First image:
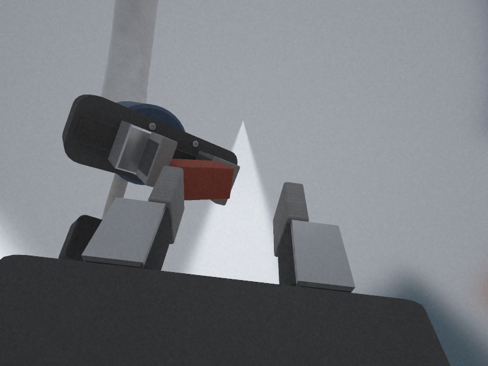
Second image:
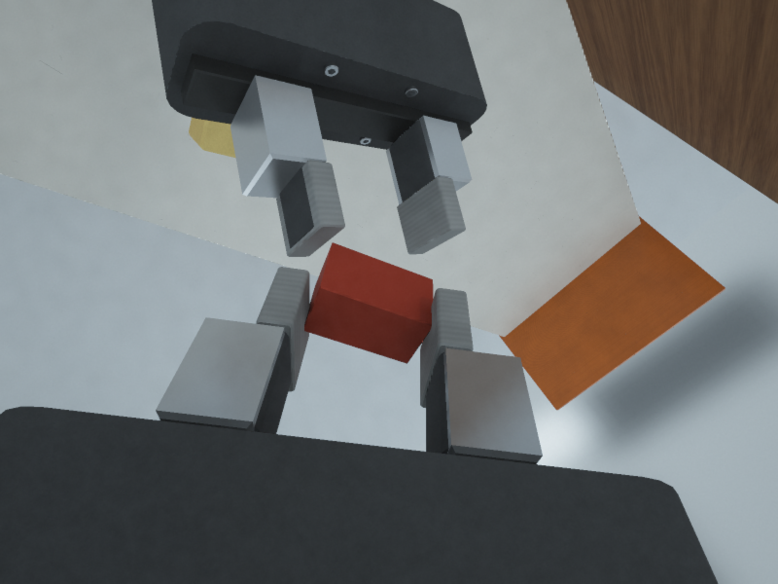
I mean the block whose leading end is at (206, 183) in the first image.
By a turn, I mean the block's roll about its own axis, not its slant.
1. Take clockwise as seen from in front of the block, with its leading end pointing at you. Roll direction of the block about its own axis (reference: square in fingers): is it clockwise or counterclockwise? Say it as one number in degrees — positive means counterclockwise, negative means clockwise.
15

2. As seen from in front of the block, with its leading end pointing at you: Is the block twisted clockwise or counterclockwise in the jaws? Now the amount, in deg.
Counterclockwise, 15 deg

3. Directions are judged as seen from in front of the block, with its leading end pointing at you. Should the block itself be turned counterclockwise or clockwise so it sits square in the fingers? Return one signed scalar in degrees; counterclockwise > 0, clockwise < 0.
-15

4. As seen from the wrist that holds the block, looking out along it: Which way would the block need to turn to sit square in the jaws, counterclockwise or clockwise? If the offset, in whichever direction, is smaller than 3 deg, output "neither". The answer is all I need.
Counterclockwise
